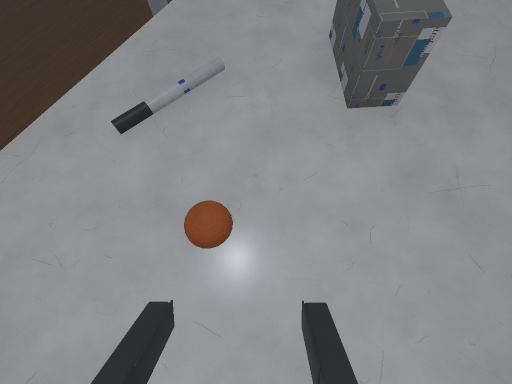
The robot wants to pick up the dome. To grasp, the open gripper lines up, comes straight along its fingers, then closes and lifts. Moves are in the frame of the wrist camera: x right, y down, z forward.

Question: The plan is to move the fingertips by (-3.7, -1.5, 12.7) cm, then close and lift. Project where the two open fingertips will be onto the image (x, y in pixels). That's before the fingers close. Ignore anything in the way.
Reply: (174, 228) and (232, 228)

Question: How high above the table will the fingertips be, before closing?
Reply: 2.0 cm

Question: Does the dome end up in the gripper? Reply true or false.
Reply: false
